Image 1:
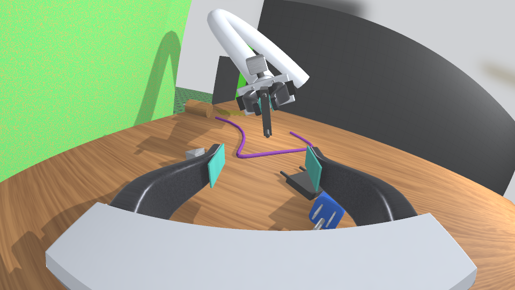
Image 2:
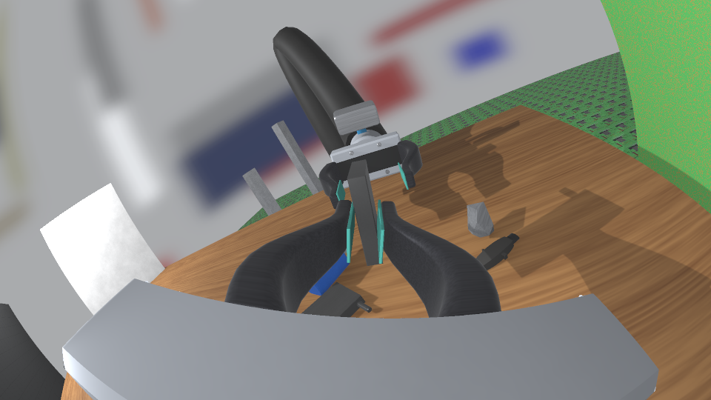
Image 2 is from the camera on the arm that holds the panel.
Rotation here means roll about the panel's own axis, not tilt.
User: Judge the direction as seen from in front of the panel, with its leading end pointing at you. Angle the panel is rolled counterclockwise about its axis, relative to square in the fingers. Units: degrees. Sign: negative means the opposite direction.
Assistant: -12.6
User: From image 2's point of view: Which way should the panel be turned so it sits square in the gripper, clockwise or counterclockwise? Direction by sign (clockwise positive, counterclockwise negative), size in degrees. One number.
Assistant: 12.6
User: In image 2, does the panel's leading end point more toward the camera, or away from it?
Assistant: away
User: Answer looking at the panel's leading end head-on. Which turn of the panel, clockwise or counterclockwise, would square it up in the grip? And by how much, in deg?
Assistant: counterclockwise, 12.6 deg
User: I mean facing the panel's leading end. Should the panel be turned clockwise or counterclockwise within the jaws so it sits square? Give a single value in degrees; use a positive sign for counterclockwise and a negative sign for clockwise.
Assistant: 12.6
